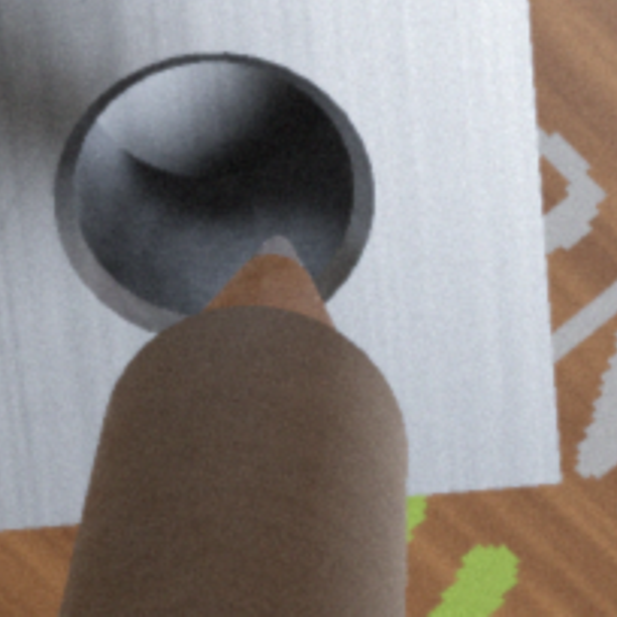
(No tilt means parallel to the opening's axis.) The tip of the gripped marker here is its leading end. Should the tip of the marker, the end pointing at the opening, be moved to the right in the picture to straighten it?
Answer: No
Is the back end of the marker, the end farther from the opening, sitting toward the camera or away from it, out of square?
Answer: Toward the camera
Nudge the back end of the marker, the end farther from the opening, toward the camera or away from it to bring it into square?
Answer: Away from it
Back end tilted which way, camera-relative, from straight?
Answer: Toward the camera.
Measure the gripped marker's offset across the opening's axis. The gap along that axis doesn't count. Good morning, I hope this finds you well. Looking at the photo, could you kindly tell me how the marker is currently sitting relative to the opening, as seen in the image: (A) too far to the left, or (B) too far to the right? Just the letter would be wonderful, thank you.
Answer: B
